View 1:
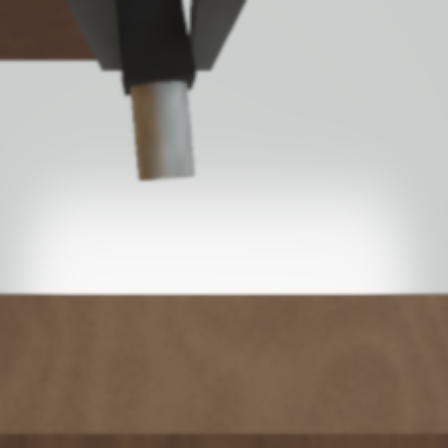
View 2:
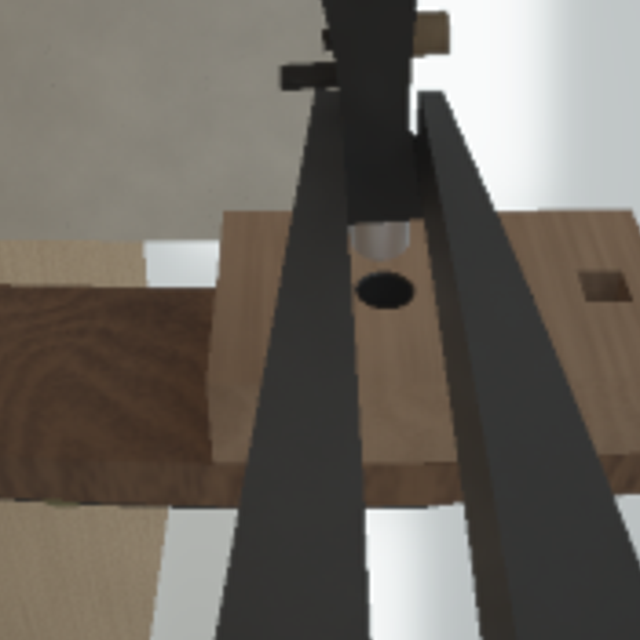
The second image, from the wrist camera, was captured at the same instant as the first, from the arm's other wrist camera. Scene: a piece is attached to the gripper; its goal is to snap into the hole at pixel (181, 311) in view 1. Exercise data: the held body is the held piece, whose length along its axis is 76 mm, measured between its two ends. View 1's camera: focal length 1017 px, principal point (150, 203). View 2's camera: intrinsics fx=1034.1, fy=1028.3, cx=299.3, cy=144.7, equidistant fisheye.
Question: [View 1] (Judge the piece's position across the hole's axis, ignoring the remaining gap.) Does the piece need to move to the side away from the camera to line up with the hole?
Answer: Yes
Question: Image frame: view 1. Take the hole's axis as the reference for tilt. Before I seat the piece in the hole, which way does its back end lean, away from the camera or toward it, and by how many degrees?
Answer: Toward the camera, by 12 degrees.
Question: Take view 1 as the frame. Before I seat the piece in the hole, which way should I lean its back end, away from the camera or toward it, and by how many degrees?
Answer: Away from the camera, by 12 degrees.
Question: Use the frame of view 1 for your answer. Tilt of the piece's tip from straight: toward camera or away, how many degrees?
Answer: Away, 12°
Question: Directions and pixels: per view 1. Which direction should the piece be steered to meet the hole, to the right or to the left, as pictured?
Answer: It should be steered to the right.
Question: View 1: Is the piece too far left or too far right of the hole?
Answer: left
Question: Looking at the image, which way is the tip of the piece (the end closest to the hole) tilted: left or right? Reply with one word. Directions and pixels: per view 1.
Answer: right
